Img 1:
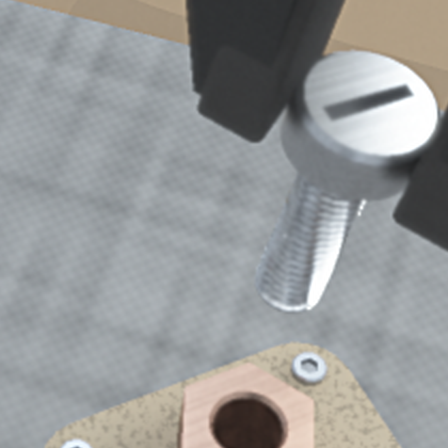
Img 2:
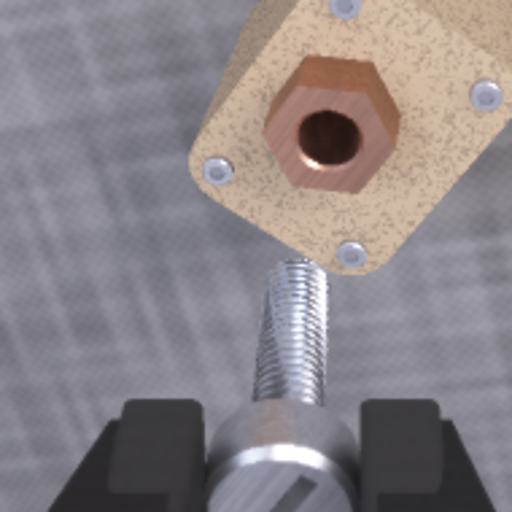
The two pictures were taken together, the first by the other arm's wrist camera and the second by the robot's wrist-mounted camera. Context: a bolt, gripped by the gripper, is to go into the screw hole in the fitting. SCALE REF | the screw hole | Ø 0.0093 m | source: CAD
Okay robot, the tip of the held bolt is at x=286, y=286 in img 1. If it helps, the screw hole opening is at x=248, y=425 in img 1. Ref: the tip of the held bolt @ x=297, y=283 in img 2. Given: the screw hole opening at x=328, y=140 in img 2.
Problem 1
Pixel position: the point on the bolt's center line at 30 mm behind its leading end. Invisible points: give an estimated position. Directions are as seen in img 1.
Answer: x=357, y=130
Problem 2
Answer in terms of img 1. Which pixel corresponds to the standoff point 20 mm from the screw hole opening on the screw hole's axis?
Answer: x=269, y=341
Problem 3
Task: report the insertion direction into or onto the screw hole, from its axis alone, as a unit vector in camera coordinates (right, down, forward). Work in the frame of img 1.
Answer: [0.00, 0.64, 0.77]
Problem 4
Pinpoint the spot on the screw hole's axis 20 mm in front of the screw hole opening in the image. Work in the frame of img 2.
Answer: x=308, y=224
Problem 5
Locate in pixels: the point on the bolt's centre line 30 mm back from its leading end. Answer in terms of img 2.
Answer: x=282, y=475
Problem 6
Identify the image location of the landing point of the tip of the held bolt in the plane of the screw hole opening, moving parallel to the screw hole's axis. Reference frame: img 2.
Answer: x=331, y=140
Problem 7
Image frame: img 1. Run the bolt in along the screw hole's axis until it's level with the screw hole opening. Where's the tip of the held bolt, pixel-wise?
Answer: x=251, y=426
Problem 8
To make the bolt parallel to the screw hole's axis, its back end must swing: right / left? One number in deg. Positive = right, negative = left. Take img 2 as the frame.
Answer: -6
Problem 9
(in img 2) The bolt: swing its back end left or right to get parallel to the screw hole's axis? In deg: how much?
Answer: left, 6°
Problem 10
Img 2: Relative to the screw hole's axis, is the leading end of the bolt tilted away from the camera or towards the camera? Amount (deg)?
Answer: away, 3°
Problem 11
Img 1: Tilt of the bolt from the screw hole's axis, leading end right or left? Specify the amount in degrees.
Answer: left, 6°
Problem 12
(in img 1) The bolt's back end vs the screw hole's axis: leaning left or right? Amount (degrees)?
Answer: right, 6°
